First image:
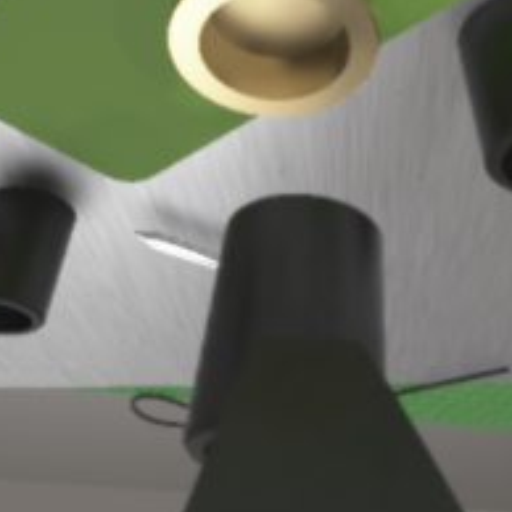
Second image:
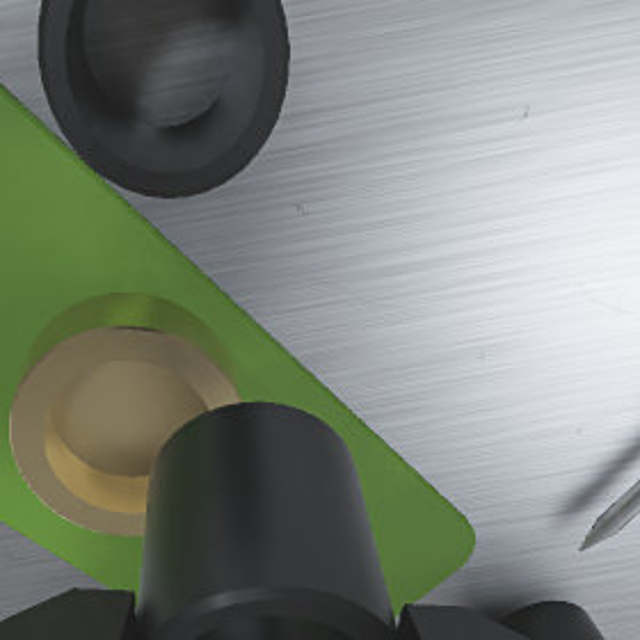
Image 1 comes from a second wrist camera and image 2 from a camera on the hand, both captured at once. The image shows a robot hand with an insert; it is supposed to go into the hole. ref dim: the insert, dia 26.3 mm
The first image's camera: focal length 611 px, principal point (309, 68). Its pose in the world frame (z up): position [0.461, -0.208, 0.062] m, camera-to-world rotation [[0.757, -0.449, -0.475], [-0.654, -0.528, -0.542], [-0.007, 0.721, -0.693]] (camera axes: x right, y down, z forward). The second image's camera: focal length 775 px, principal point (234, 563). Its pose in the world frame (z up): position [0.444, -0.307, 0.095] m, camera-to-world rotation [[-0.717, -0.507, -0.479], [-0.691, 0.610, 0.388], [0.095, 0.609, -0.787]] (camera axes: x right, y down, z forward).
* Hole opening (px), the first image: (274, 50)
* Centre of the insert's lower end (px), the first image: (304, 242)
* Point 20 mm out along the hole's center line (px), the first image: (268, 142)
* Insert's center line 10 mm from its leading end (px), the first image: (298, 300)
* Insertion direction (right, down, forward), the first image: [0.01, -0.72, 0.69]
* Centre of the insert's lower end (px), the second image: (253, 493)
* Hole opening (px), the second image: (130, 442)
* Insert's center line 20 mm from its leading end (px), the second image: (262, 607)
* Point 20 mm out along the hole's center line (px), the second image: (128, 513)
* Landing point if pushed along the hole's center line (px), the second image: (232, 396)
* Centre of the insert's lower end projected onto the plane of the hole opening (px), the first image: (305, 112)
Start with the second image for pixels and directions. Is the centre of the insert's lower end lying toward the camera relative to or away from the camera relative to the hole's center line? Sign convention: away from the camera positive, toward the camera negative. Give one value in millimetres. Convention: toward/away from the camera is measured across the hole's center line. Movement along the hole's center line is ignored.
-6.4
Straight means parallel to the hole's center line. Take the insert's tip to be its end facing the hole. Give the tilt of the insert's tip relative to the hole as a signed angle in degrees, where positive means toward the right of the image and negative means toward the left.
+4°
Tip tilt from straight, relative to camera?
4° toward the camera.
